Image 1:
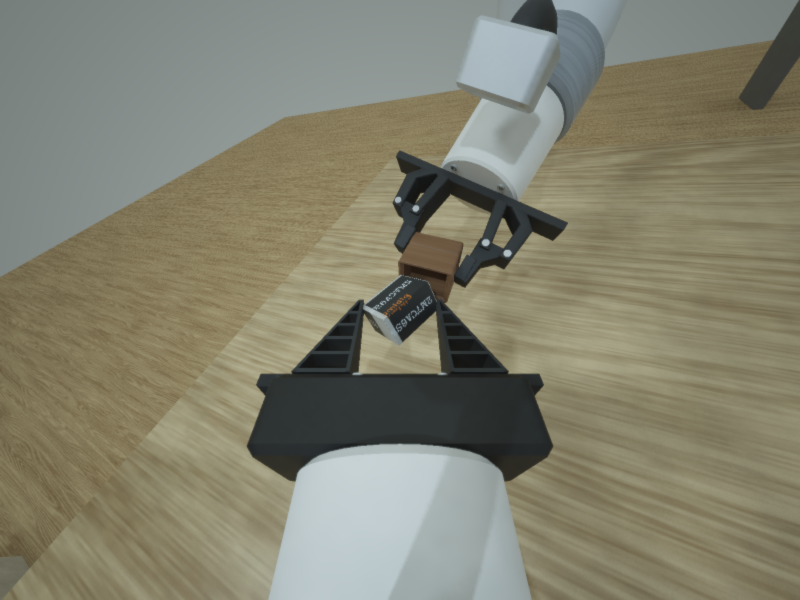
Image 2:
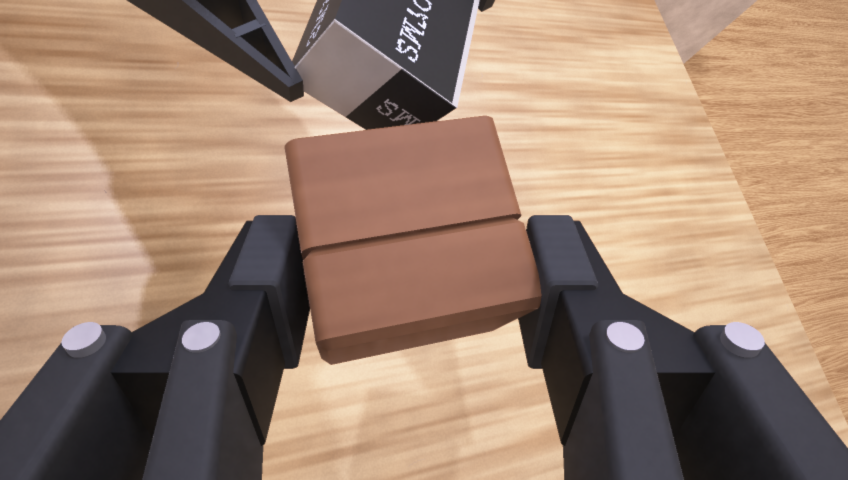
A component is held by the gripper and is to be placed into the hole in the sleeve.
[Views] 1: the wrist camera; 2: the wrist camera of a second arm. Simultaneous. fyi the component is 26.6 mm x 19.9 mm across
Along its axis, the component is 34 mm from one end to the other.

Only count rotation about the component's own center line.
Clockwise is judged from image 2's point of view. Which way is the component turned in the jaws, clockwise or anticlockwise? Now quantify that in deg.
Clockwise, 35 deg
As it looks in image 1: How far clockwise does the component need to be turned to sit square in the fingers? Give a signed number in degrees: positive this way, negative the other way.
35
